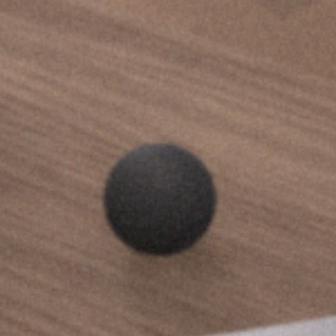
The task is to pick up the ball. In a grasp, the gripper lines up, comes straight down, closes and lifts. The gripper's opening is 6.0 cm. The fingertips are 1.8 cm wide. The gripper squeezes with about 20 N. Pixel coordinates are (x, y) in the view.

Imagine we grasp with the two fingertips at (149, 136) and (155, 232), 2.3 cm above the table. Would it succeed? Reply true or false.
true
